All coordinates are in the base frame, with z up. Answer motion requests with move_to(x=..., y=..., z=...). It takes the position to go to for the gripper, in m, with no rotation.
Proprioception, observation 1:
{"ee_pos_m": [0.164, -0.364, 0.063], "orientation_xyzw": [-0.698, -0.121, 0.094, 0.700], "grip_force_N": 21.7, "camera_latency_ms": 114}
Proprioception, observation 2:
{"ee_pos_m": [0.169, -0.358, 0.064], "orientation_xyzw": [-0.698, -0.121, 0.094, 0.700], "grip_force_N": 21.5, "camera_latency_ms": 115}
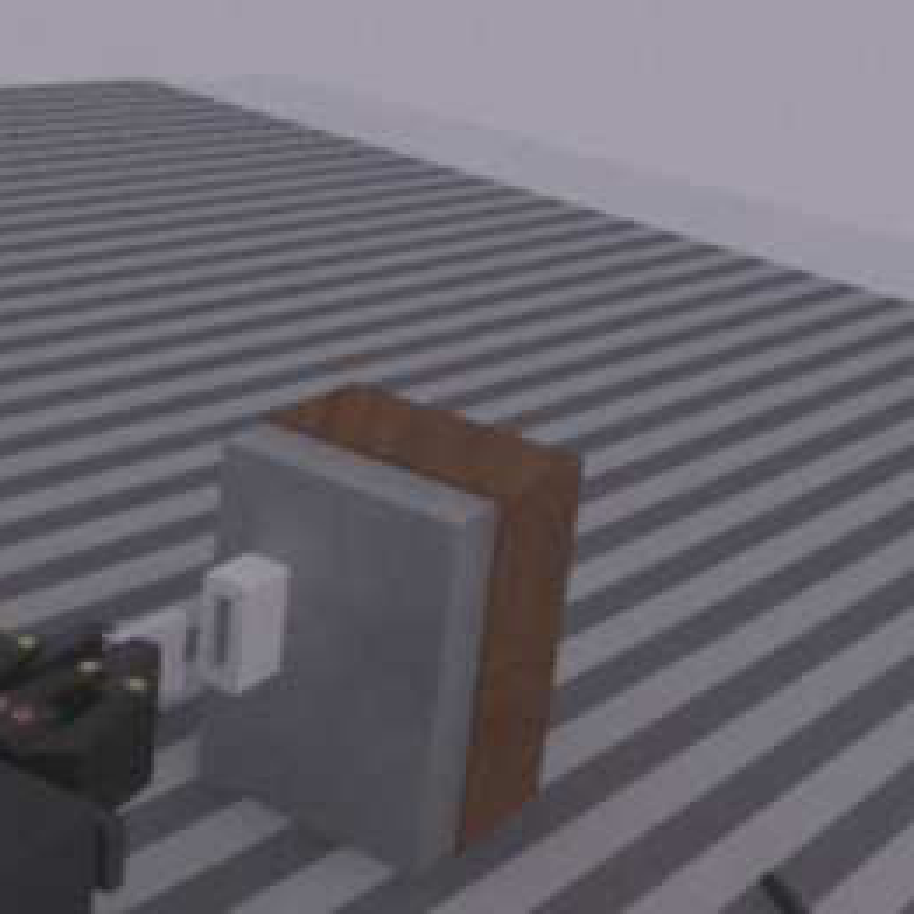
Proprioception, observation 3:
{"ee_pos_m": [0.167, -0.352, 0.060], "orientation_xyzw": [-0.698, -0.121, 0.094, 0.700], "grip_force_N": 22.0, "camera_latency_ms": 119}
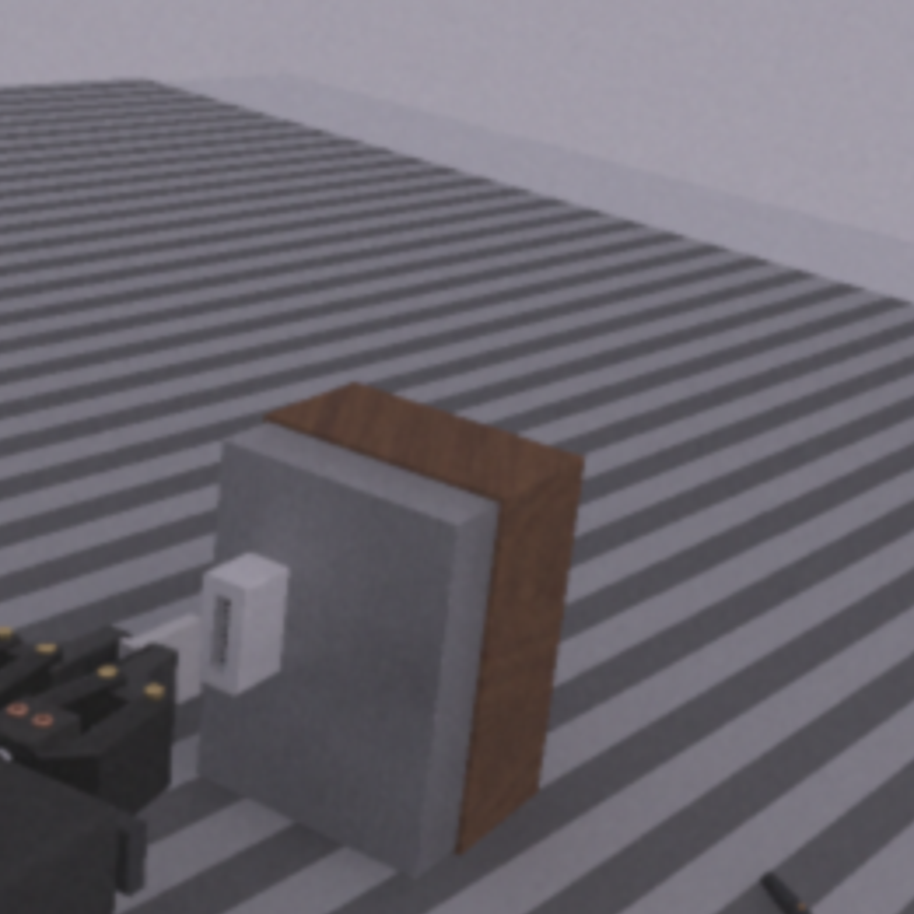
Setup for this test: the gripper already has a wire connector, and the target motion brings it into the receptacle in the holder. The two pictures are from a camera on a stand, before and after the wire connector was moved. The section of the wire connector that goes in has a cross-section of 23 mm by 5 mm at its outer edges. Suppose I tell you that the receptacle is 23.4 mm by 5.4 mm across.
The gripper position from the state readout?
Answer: [0.167, -0.352, 0.060]
